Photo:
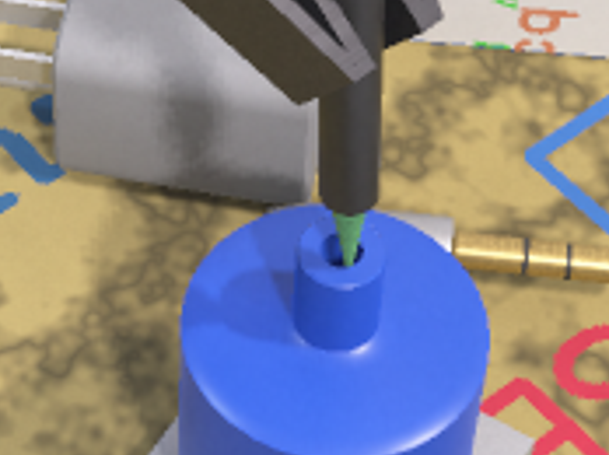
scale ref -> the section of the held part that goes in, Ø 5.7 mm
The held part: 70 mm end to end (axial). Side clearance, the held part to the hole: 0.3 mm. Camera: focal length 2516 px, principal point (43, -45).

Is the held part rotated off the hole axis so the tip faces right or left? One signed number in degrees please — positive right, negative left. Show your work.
Tip at (348, 263)
50 mm back along its center line: (351, 33)
If it were straight, that would be at (370, 36)
The difference has a component of 20.2 px left
At about 7.78 px/mm, that's 20.2 / 7.78 = 2.6 mm
Its tail end leans asin(2.6 / 50) = 3° that way, so its tip points right
So: 3
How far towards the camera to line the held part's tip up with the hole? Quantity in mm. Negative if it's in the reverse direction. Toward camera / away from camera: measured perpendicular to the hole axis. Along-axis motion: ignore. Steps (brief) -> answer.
Tip at (348, 263), hole at (341, 250)
Gap along the axis ≈ 1.3 mm
Pushed straight in, it lands at (348, 269)
Its miss has a component of 18.1 px towards the camera
Scale that way ≈ 5.61 px/mm
Offset = 18.1 / 5.61 = 3.2 mm
So: -3.2
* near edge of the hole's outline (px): (340, 267)
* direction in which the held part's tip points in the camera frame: [0.08, 0.69, 0.72]
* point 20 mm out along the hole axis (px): (349, 165)
